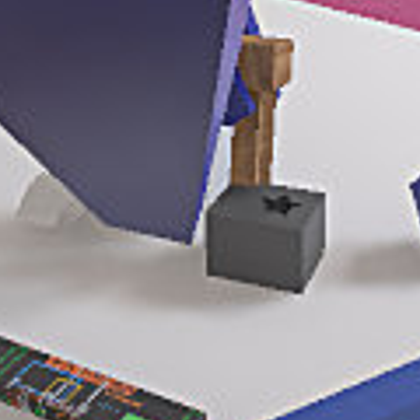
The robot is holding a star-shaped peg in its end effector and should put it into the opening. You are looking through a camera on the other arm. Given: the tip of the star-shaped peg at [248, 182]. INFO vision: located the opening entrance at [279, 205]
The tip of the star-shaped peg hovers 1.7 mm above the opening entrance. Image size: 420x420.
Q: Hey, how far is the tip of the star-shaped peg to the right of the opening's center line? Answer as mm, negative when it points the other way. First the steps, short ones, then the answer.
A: Bottom at [248, 182], opening at [279, 205]
Gap along the axis ≈ 1.7 mm
Pushed straight in, it lands at [248, 186]
Its miss has a component of 30.7 px to the left
Scale that way ≈ 2.55 px/mm
Offset = 30.7 / 2.55 = 12.0 mm
Final answer: -12.0
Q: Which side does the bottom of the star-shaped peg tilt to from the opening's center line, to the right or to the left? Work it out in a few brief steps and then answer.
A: Bottom at [248, 182]
50 mm back along its center line: [255, 58]
If it were straight, that would be at [246, 64]
The difference has a component of 9.2 px to the right
At about 2.62 px/mm, that's 9.2 / 2.62 = 3.5 mm
Its upper end leans asin(3.5 / 50) = 4° that way, so its bottom points to the left
Final answer: Left
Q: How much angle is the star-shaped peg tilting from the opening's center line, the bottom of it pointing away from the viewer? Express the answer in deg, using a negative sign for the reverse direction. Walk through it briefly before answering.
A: If it were straight, the star-shaped peg would be seen about 63° from end-on
It's seen about 73° from end-on
Its upper end leans 73 - 63 = 10° away from the viewer, so its bottom points toward the viewer
Final answer: -10
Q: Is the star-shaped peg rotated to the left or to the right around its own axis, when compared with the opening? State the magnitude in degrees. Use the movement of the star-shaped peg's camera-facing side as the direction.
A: Can't tell exactly from this view: somewhere between 21° left and 16° right. A closer look or another angle would help.
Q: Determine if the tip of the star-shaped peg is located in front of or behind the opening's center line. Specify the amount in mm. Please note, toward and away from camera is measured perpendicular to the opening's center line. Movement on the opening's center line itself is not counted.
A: Can't tell exactly from this view: somewhere between 9.0 mm behind and 21.0 mm behind. I'd look again from closer, or from another side.
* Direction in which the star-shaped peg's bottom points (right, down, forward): [-0.05, 0.98, 0.22]
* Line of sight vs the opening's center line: 61°
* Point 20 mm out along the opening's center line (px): [279, 158]
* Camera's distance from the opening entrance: 33.0 cm
